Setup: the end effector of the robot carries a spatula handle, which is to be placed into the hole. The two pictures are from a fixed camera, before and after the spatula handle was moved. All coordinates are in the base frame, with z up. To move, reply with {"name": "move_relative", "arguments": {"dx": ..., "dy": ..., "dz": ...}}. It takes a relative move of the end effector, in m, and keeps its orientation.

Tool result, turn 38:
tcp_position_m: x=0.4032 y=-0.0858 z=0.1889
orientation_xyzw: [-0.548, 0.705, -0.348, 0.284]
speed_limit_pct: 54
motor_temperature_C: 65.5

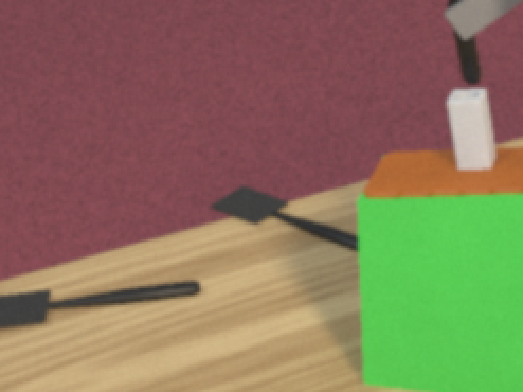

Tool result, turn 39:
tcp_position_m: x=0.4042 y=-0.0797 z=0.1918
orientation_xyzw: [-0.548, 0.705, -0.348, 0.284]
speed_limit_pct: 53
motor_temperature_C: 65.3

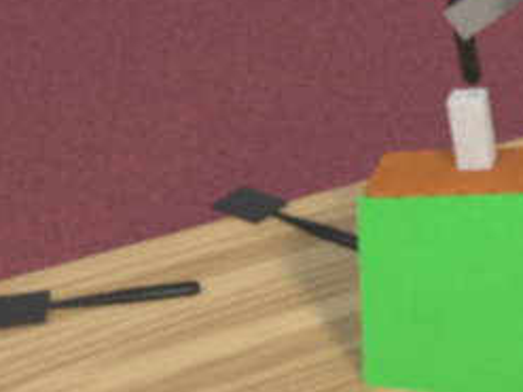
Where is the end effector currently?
x=0.4042 y=-0.0797 z=0.1918
